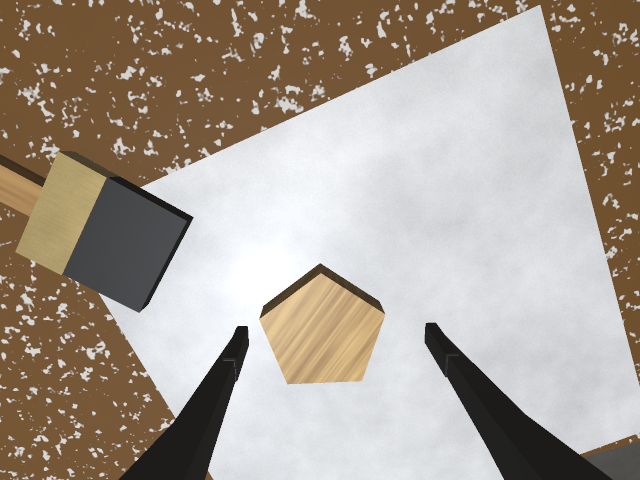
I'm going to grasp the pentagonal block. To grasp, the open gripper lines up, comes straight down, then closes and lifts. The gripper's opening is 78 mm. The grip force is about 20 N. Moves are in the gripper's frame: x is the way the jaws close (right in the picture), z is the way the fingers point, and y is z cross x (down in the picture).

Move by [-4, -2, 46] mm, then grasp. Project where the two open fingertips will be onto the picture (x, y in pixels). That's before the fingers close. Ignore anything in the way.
[255, 293] and [393, 291]

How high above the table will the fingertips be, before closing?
11 mm

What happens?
It slips out as the fingers close.

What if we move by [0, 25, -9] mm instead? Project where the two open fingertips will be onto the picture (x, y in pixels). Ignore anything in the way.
[248, 397] and [427, 393]

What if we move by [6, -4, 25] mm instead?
[268, 305] and [422, 302]

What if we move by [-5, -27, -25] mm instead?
[218, 300] and [434, 297]

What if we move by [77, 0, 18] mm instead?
[411, 315] and [567, 312]

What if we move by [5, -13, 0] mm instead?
[258, 308] and [437, 305]

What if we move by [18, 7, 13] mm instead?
[292, 335] and [453, 332]

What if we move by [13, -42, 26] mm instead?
[279, 229] and [439, 227]
